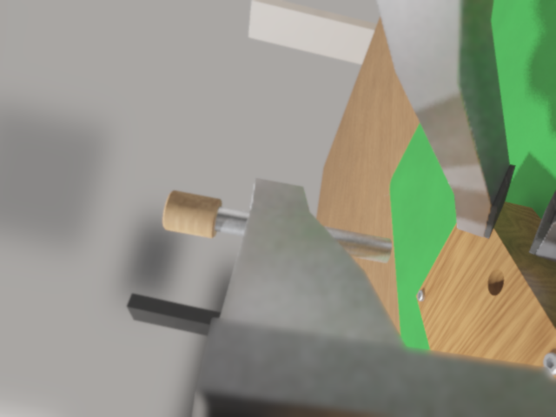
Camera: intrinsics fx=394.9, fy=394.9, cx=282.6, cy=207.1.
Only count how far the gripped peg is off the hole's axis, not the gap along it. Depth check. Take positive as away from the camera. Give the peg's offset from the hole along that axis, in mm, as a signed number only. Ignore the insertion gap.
-1

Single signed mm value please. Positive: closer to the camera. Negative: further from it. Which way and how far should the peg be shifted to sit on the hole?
-1

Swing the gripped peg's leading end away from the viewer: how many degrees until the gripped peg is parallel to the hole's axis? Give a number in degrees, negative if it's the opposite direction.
0

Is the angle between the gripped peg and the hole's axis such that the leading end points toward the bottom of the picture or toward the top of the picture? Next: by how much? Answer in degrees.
2° up

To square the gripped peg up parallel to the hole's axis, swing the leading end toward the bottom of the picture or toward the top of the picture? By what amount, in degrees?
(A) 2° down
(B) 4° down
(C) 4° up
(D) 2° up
A
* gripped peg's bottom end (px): (387, 250)
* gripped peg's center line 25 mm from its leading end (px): (315, 237)
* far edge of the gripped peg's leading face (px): (383, 250)
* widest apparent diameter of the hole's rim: 27 px
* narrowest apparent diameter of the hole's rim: 16 px
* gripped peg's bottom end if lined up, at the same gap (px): (385, 257)
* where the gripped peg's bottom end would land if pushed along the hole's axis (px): (498, 275)
